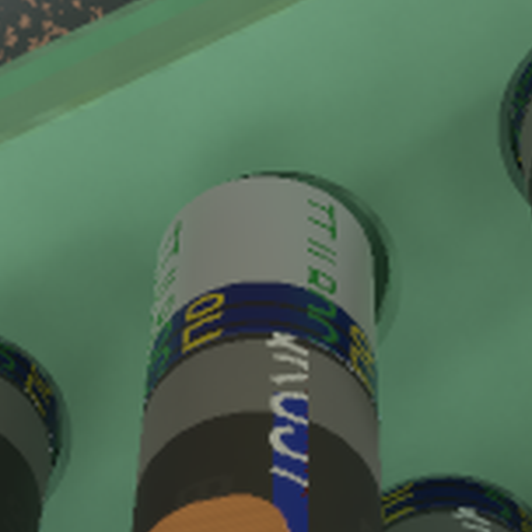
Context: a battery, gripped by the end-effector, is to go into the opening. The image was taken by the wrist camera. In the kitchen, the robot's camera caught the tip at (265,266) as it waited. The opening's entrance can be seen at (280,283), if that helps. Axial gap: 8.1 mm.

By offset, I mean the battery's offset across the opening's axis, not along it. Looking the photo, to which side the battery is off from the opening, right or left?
Left

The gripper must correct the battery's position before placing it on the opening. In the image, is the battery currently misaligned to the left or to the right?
To the left

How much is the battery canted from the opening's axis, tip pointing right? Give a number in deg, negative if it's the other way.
0

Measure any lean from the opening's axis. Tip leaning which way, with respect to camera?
Toward the camera.

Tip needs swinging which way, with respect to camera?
Away from the camera.

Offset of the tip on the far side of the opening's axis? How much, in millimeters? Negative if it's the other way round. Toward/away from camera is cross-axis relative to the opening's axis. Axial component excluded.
-5.3
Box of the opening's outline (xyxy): [171, 181, 390, 382]
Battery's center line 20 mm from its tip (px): (261,408)
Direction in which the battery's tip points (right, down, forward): [0.02, -0.44, 0.90]
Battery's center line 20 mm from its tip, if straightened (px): (262,375)
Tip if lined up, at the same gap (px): (280,323)
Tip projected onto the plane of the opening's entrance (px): (266,227)
